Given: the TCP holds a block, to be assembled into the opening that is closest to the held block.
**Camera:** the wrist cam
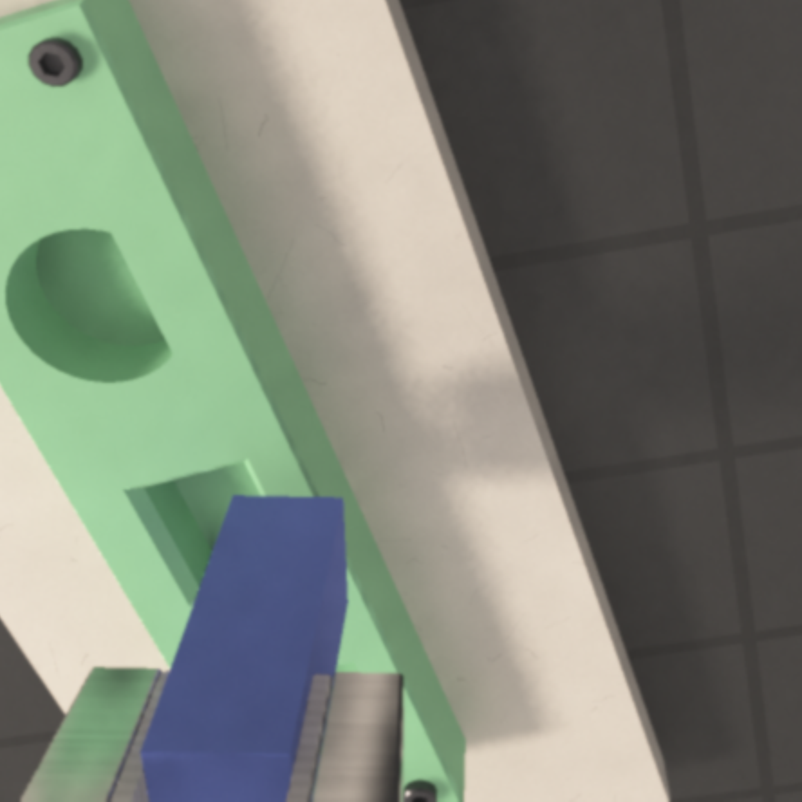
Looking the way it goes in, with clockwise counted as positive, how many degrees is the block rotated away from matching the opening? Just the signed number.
+18
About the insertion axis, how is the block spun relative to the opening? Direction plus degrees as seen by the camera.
CW 18°
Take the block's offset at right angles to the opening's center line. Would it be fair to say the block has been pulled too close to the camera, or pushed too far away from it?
pulled
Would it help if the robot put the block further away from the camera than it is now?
Yes
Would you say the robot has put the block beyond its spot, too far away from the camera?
No
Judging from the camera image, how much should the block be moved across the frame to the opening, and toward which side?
10.0 mm toward the left
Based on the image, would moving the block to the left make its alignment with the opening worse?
No
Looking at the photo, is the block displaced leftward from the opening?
No
